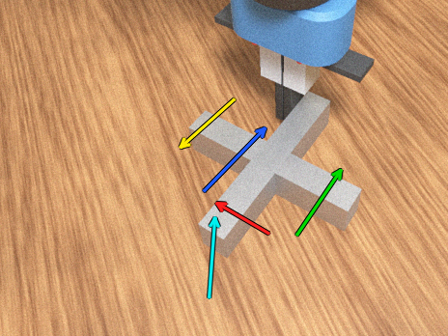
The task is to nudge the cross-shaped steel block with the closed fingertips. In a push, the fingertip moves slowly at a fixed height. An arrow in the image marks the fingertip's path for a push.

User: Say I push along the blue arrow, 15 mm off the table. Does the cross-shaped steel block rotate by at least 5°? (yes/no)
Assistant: yes
